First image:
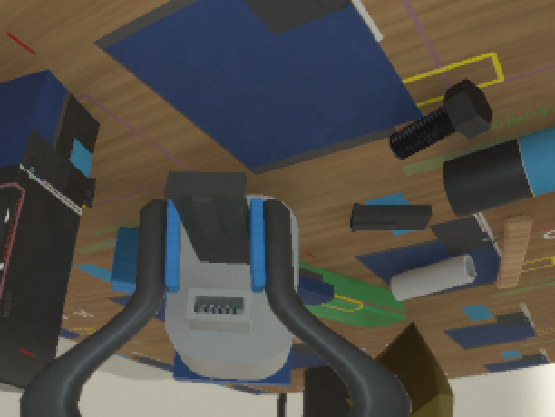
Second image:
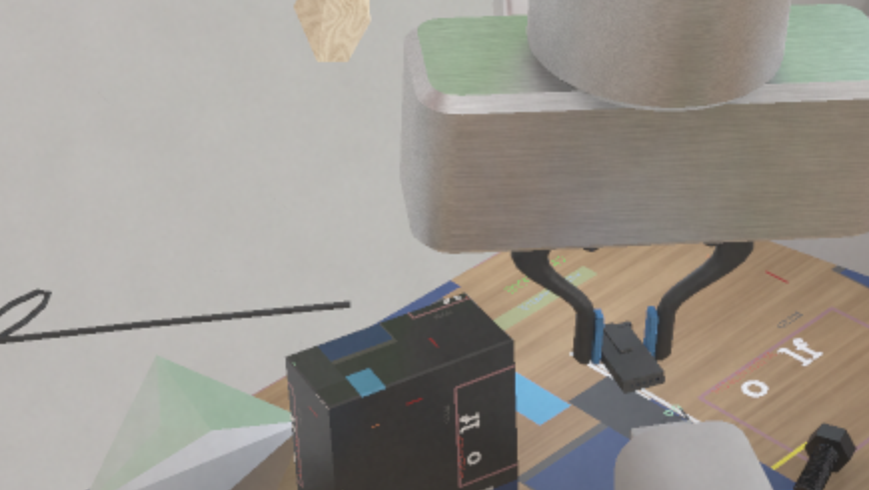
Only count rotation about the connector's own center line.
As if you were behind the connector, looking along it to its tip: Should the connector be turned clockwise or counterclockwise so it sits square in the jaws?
Counterclockwise
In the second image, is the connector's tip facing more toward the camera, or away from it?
Toward
